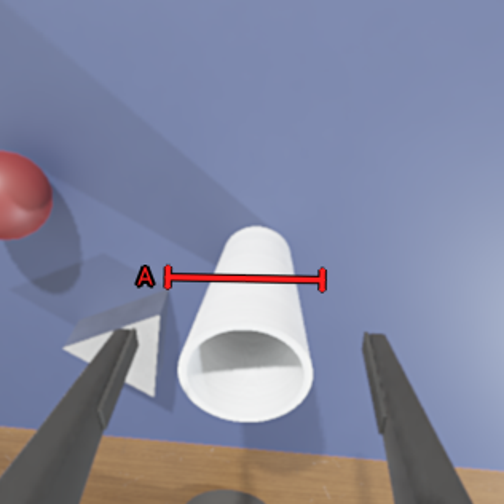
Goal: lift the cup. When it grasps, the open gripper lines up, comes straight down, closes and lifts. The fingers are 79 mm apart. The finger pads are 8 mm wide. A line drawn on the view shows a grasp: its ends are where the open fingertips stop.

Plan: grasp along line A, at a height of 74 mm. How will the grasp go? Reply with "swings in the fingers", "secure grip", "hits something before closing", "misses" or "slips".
slips
